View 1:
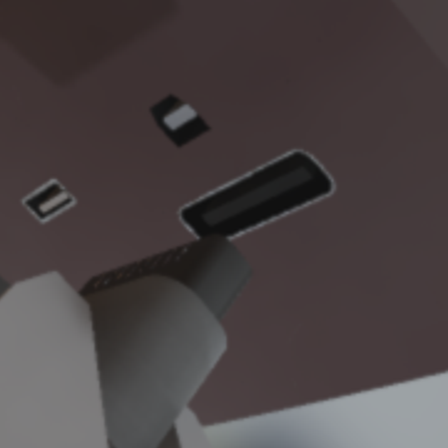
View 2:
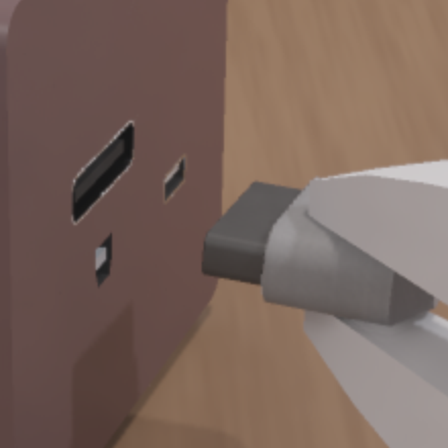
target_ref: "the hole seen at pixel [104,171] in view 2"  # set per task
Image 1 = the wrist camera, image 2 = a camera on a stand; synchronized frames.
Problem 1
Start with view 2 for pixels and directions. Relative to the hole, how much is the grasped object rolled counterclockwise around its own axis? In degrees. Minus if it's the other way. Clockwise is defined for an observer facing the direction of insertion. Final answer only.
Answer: -4

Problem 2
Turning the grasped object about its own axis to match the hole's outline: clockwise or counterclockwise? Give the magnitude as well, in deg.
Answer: 4° counterclockwise

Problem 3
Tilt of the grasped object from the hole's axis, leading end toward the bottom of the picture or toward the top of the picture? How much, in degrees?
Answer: 2° up

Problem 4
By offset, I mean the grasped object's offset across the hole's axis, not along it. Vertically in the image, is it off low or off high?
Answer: Low

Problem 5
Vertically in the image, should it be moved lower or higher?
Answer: Higher

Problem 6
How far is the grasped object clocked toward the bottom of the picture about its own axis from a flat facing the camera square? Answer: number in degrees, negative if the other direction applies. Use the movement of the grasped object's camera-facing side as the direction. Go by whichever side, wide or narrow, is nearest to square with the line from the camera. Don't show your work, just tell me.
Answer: 21
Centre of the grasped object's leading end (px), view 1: (165, 277)
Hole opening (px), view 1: (251, 201)
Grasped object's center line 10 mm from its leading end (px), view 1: (127, 326)
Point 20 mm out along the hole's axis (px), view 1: (192, 290)
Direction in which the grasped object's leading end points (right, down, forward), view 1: [0.54, -0.62, 0.57]
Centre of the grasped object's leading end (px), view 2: (229, 226)
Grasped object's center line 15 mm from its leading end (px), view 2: (313, 242)
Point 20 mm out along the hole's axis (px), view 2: (213, 186)
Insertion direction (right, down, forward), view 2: [-0.95, -0.15, 0.26]
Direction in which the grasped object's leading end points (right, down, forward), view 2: [-0.95, -0.19, 0.25]
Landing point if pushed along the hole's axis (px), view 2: (97, 207)
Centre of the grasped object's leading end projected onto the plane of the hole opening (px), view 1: (241, 168)
